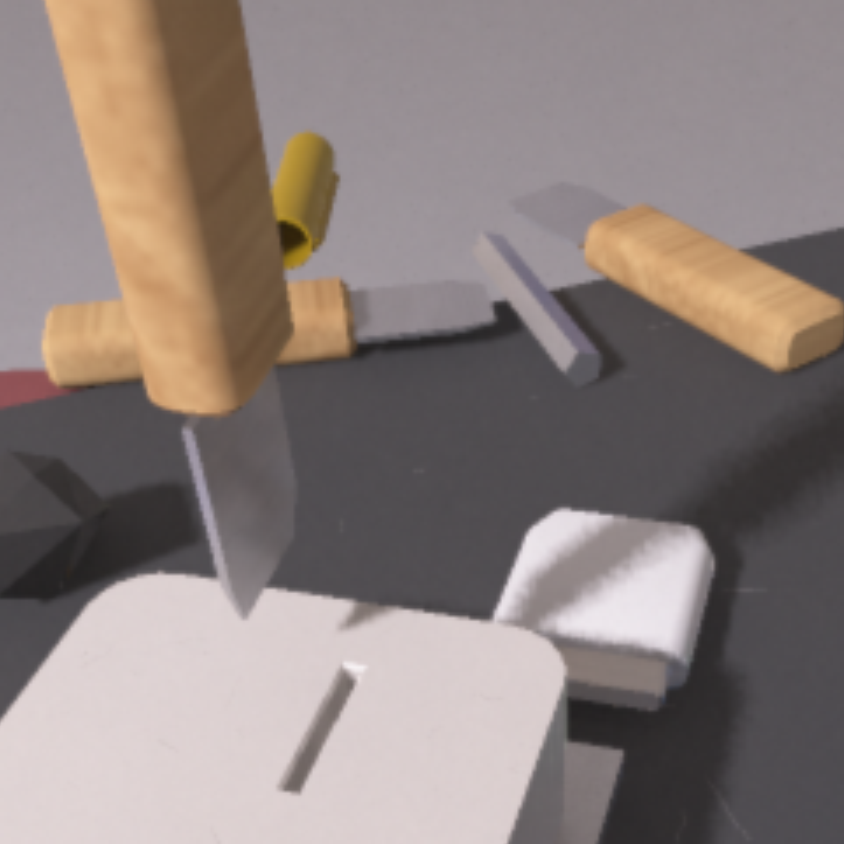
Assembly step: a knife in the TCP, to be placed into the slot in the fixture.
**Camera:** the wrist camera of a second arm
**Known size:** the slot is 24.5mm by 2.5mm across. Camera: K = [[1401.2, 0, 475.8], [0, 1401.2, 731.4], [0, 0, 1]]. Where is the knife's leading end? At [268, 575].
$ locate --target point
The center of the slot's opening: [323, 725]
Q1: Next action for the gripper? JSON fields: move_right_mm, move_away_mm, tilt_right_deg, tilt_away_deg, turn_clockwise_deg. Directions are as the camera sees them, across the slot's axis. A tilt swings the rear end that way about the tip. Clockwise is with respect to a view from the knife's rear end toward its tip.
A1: {"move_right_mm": 3.9, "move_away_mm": -18.6, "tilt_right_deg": 1, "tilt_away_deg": 3, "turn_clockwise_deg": 0}

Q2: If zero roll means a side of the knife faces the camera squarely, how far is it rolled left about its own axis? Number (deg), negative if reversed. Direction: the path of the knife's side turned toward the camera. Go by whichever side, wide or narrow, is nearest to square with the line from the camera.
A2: 29

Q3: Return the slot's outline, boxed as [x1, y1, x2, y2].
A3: [281, 665, 361, 790]

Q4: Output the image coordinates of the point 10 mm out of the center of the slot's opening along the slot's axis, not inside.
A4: [314, 670]

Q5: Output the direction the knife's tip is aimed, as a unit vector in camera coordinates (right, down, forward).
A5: [0.05, 0.67, 0.74]

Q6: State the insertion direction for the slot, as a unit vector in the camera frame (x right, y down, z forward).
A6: [0.04, 0.72, 0.70]

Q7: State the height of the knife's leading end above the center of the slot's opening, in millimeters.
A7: 12 mm

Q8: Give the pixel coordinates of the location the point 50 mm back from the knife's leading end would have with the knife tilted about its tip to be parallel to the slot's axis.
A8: [207, 227]

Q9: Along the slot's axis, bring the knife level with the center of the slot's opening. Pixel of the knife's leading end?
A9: [280, 643]
